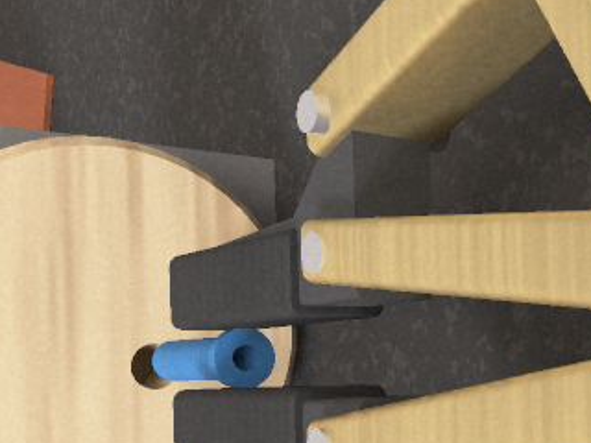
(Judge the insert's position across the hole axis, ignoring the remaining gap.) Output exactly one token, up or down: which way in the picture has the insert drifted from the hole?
up
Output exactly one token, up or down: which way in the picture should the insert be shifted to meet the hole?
down
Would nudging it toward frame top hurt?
Yes
